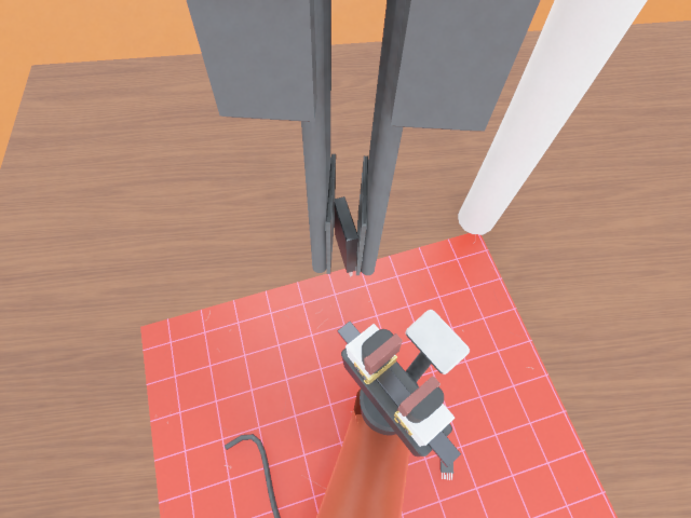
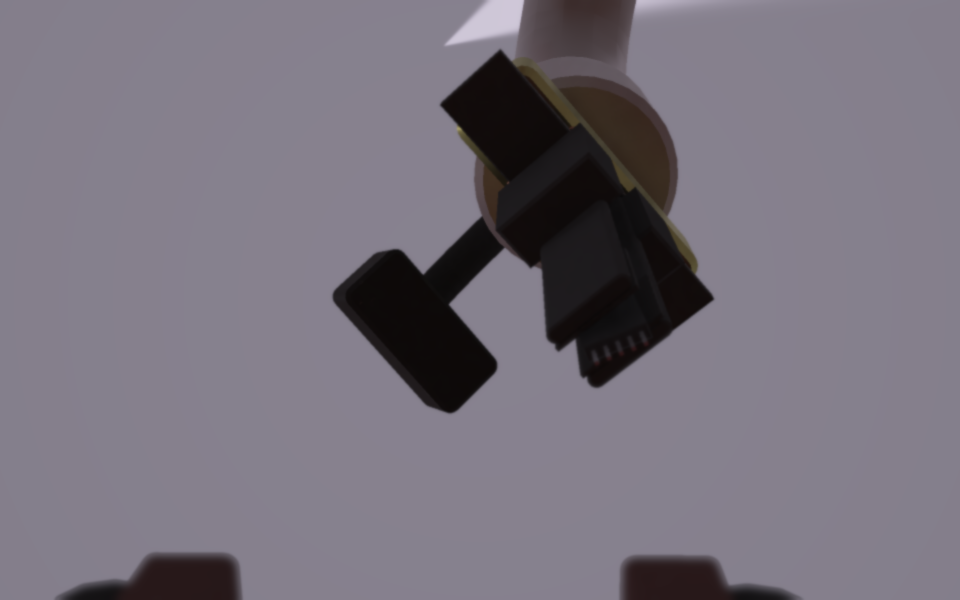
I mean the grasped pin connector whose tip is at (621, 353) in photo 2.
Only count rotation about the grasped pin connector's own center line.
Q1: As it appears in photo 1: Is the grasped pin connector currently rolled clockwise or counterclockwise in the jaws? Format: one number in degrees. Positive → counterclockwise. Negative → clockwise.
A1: 19
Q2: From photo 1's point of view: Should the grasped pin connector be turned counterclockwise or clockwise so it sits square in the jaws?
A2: clockwise
